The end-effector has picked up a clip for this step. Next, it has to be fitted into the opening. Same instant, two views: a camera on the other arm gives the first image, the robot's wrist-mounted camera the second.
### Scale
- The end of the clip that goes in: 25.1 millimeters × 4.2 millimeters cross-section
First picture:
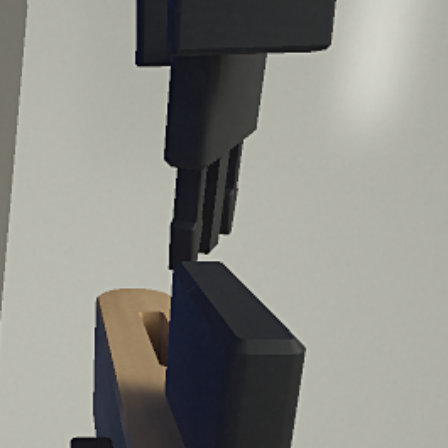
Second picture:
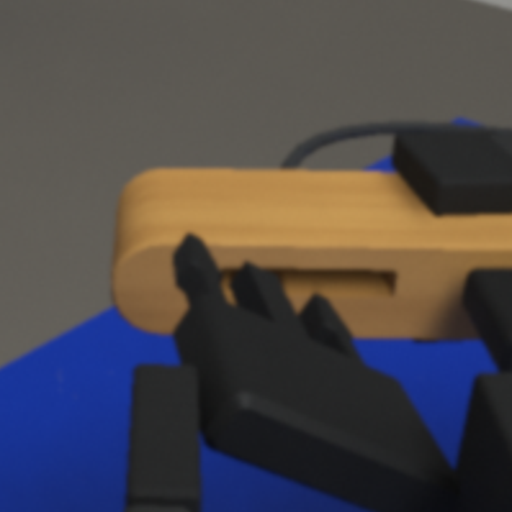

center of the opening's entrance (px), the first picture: (161, 336)
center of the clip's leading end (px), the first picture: (201, 249)
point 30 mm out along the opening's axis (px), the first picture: (173, 155)
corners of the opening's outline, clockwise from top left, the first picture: (138, 311), (163, 311), (190, 366), (160, 366)
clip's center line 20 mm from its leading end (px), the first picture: (214, 134)
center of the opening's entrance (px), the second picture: (308, 282)
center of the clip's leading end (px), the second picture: (251, 278)
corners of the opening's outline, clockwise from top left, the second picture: (220, 266), (398, 269), (394, 297), (219, 294)
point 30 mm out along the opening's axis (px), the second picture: (343, 411)
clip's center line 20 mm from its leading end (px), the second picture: (294, 369)
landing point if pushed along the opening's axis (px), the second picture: (243, 232)
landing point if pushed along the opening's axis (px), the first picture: (196, 316)
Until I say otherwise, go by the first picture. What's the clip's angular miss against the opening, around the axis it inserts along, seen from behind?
30 degrees clockwise
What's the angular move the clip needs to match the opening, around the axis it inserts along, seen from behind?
30 degrees counterclockwise
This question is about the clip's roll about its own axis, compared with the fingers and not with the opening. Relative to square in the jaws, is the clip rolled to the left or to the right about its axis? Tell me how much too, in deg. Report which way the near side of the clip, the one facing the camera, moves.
30° left
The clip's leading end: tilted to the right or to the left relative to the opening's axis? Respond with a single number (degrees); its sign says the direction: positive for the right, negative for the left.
-1
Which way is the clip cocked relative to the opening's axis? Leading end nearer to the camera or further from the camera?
further
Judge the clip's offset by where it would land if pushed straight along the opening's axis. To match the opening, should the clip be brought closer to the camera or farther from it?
Closer
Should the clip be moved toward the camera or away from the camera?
toward the camera
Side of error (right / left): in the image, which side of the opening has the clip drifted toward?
Right
